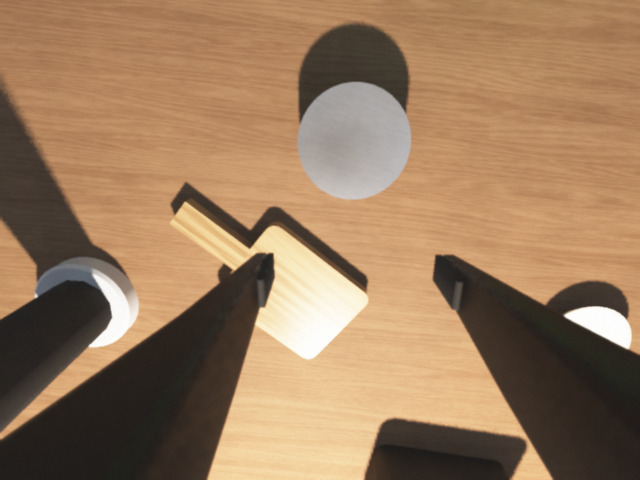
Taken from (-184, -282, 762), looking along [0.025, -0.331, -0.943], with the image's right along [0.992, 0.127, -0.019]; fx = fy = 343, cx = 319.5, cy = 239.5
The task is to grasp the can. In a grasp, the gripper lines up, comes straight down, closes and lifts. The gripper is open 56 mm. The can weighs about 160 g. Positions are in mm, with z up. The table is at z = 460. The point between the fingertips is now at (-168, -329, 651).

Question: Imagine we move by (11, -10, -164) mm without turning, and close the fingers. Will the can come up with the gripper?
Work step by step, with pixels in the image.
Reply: Open fingertips: (316, 197) and (385, 198)
Their height above the table: 27 mm
Way in: clear.
The fingers overlap it by 8 mm from their tips.
They meet a corner or a slope.
That's too steep for friction to hold.
Answer: No

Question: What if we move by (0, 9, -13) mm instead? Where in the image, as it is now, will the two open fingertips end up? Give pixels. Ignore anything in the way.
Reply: (281, 230) and (429, 232)

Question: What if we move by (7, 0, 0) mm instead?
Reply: (294, 267) and (452, 269)

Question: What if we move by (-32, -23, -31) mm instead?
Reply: (211, 275) and (332, 276)

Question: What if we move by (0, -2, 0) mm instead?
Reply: (274, 271) and (431, 273)
